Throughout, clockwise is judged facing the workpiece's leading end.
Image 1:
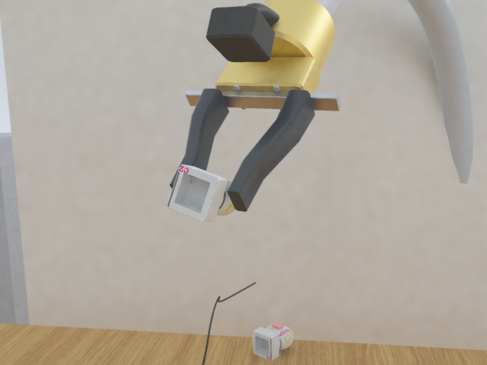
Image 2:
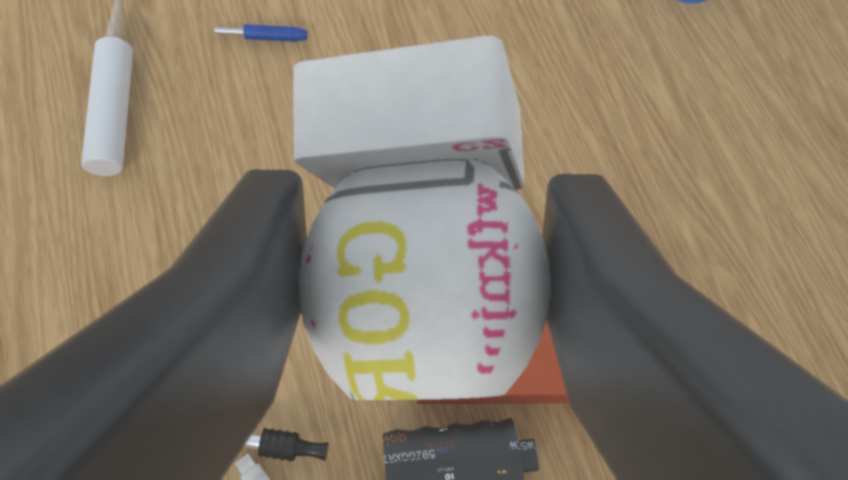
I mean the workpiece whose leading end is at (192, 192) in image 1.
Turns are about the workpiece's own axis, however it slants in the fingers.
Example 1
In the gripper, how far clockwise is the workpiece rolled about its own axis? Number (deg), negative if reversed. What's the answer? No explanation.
13.2

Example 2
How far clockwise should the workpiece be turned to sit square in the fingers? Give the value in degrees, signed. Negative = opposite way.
-13.2
